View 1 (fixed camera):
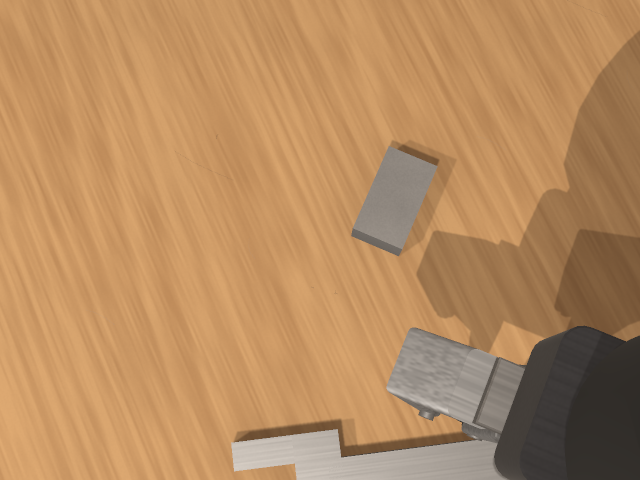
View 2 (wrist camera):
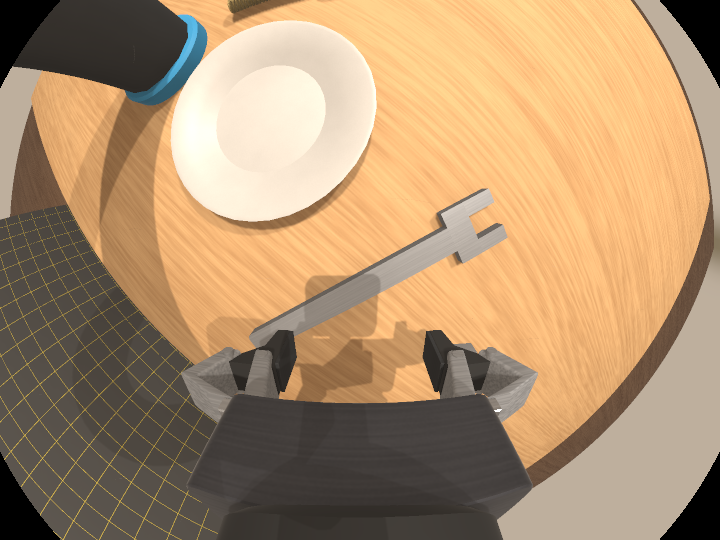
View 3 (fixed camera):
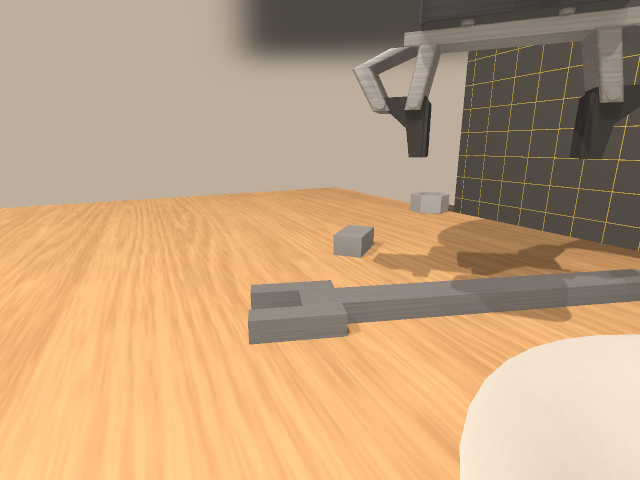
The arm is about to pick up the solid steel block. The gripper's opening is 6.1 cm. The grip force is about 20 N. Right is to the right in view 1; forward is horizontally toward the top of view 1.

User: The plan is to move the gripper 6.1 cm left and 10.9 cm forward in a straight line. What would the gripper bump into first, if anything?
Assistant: Nothing
